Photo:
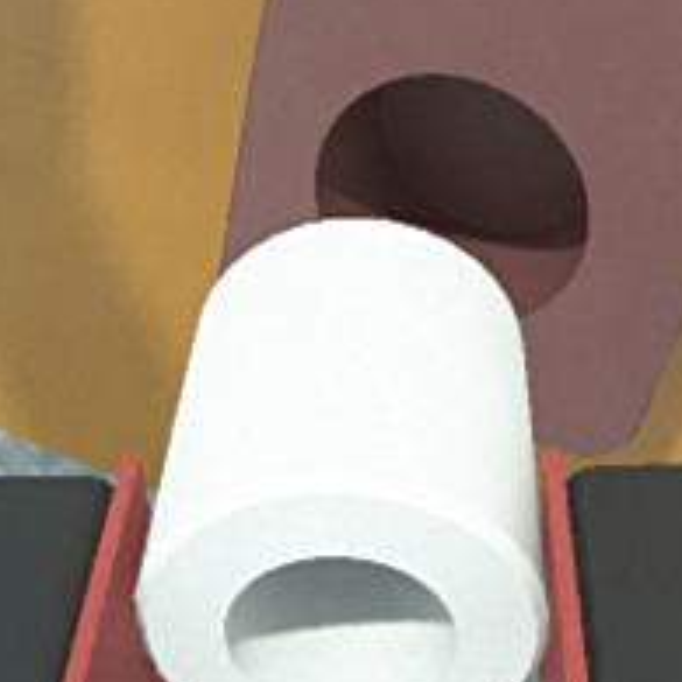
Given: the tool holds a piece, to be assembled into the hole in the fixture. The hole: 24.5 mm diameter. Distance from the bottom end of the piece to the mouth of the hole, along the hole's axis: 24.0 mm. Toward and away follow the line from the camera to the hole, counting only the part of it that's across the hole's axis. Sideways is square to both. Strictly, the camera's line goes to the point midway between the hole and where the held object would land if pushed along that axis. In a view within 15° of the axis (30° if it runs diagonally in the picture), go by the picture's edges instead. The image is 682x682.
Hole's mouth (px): (448, 206)
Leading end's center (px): (359, 363)
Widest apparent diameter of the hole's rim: 285 px
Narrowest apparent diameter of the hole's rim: 242 px
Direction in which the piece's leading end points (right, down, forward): [0.00, -0.58, 0.82]
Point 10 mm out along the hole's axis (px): (415, 263)
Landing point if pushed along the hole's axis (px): (449, 209)
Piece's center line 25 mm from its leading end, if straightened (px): (221, 600)
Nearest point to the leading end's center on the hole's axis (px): (358, 359)
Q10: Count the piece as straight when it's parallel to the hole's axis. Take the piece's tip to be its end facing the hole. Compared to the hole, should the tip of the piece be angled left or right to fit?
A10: Right.
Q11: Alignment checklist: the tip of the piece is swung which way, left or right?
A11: left
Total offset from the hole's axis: 0 mm
